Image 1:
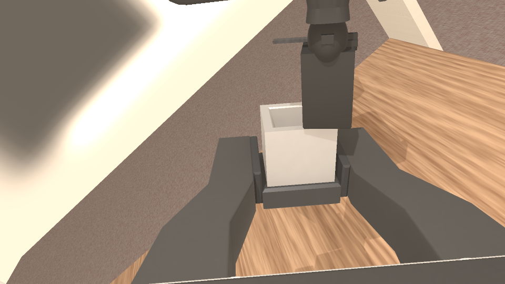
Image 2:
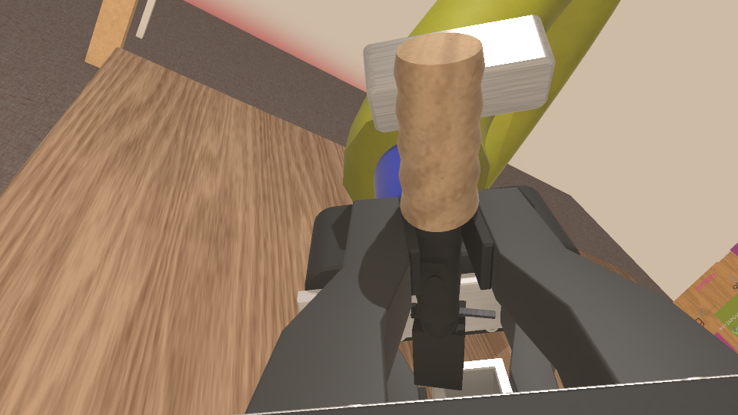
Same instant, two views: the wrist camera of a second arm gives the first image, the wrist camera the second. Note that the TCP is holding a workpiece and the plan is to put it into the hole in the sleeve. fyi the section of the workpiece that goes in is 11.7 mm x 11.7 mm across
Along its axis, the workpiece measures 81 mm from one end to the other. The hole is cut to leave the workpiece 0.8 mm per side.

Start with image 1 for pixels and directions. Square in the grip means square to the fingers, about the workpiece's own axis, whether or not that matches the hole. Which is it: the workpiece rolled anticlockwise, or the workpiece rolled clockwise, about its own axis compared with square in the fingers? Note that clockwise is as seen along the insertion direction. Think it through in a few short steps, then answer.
Across its tip, its midline runs from (305, 118) to (348, 118)
Square in the fingers, that would run from (305, 121) to (348, 116)
So it's rolled about 14° clockwise
Answer: Clockwise
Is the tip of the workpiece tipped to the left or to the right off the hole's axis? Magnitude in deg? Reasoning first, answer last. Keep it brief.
Tip at (326, 118)
20 mm back along its center line: (327, 40)
If it were straight, that would be at (330, 40)
The difference has a component of 2.9 px to the left
At about 4.42 px/mm, that's 2.9 / 4.42 = 0.7 mm
Its back end leans asin(0.7 / 20) = 2° that way, so its tip points to the right
Answer: Right, 2 deg
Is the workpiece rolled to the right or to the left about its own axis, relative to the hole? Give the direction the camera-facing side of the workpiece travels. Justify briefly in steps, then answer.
Across its tip, its midline runs from (305, 118) to (348, 118)
Matched to the hole, that would run from (305, 121) to (348, 116)
So it's rolled about 14° to the left
Answer: Left
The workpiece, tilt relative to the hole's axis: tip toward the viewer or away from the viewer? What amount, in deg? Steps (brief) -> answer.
If it were straight, the workpiece would be seen about 66° from end-on
It's seen about 64° from end-on
Its back end leans 66 - 64 = 2° toward the viewer, so its tip points away from the viewer
Answer: Away, 2 deg
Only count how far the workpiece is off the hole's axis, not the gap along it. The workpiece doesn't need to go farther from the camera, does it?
Yes, it does.
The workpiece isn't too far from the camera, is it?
No, it isn't.
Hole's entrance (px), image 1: (295, 115)
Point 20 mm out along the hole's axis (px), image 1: (295, 41)
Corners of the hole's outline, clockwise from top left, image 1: (269, 107), (314, 104), (324, 123), (274, 127)
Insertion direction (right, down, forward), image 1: [0.06, 0.88, 0.47]
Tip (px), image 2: (439, 369)
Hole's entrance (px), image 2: (473, 392)
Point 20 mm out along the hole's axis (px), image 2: (473, 335)
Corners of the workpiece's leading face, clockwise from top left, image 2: (421, 351), (463, 355), (460, 390), (415, 384)
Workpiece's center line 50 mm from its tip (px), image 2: (439, 202)
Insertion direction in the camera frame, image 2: [0.12, 0.83, 0.54]
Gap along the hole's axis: 1.2 mm
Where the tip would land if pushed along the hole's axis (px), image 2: (440, 373)
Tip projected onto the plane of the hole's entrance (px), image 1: (326, 122)
